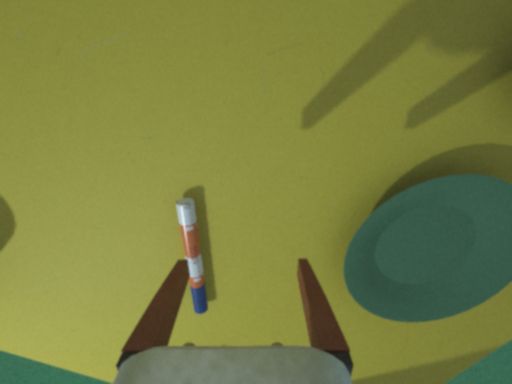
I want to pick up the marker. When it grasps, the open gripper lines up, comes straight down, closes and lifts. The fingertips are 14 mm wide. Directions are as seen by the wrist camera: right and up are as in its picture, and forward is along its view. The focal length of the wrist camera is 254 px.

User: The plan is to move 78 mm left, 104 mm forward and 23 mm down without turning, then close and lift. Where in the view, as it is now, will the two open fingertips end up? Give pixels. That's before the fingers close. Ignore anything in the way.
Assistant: [141, 259] and [207, 258]

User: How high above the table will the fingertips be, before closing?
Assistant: 4 mm

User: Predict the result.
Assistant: It's held firmly, and lifts cleanly.
